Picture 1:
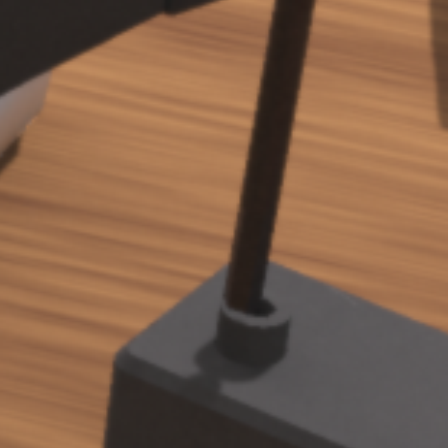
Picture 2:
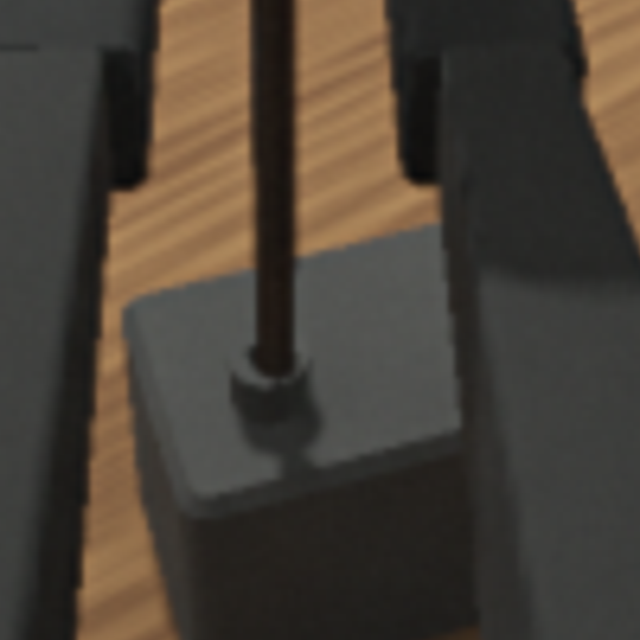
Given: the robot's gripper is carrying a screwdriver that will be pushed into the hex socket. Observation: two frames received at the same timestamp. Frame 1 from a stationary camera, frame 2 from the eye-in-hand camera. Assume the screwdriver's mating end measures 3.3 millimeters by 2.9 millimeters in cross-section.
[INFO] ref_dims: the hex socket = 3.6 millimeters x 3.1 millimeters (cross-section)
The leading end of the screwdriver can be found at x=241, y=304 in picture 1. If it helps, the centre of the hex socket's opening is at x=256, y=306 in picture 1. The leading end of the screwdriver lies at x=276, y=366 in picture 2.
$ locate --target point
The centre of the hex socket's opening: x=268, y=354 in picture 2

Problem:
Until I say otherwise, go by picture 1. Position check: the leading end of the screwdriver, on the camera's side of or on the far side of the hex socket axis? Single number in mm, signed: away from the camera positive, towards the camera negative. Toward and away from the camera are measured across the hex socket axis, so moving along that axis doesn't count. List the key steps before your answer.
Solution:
Picture 1: lower end at x=241, y=304, hex socket at x=256, y=306
Picture 2: lower end at x=276, y=366, hex socket at x=268, y=354
Let g be the gap along the axis, d the offset away from picture 1's camera, and s the offset to the right in picture 1
s ≈ -1.3 mm
In picture 1 it looks 0.0 mm out along the axis: 0.85 g + 0.52 d = 0.0
In picture 2 it looks 0.6 mm across the axis (right is positive): -0.63 d + 0.77 s = 0.6
Solving: g = 1.6 mm, d = -2.5 mm
Answer: -2.5
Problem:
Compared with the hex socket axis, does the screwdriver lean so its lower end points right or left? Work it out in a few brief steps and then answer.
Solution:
Lower end at x=241, y=304
20 mm back along its center line: x=277, y=100
If it were straight, that would be at x=270, y=97
The difference has a component of 7.2 px right
At about 12.24 px/mm, that's 7.2 / 12.24 = 0.6 mm
Its top leans asin(0.6 / 20) = 2° that way, so its lower end points left
Answer: Left
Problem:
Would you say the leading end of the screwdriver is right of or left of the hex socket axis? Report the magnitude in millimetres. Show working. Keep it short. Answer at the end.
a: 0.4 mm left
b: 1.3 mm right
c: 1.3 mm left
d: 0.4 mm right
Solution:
Lower end at x=241, y=304, hex socket at x=256, y=306
Gap along the axis ≈ 1.5 mm
Pushed straight in, it lands at x=238, y=319
Its miss has a component of 15.4 px left
Scale that way ≈ 11.85 px/mm
Offset = 15.4 / 11.85 = 1.3 mm
Answer: c
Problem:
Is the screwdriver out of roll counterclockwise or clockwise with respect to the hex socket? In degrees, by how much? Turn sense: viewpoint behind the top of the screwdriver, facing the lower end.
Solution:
Hard to tell from this view: somewhere between 31° clockwise and 2° counterclockwise. A closer look or another angle would help.
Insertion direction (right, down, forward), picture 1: [-0.07, 0.87, 0.48]
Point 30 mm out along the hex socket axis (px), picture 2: x=250, y=39
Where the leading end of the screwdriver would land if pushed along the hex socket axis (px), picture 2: x=277, y=381
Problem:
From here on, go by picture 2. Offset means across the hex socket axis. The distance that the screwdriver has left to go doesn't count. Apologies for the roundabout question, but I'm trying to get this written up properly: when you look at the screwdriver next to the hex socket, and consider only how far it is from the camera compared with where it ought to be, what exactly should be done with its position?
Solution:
Move it farther from the camera
